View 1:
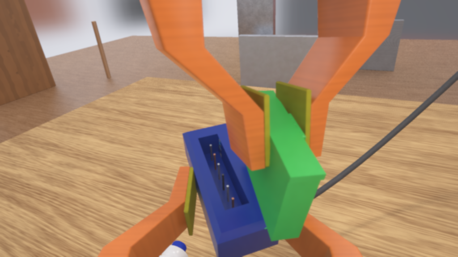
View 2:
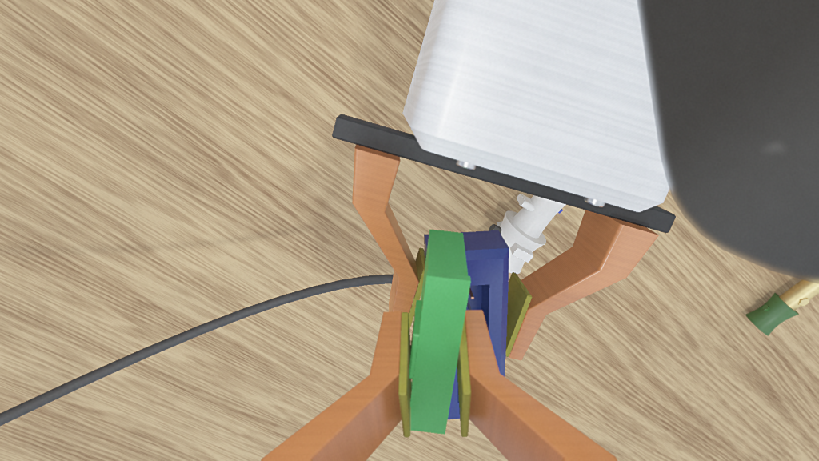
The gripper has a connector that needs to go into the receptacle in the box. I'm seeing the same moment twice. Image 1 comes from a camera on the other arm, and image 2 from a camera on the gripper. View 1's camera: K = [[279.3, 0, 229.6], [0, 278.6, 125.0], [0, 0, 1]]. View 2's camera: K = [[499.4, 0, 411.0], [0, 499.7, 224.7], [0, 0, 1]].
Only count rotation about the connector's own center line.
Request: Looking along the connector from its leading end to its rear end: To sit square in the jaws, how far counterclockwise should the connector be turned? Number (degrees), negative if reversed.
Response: -8
